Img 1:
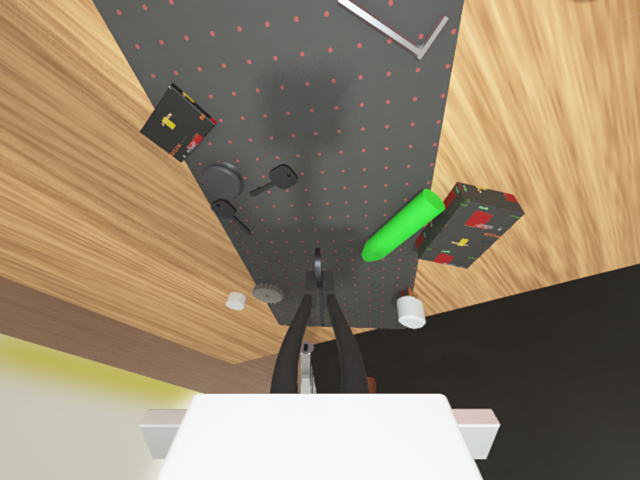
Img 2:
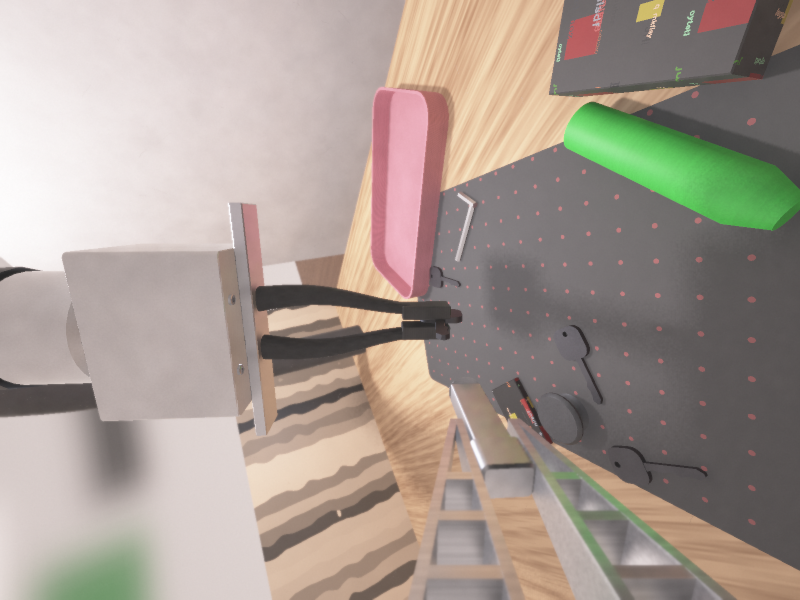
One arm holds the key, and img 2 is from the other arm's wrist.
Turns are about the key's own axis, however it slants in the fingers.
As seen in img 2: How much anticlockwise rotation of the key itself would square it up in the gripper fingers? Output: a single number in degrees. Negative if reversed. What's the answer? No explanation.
0
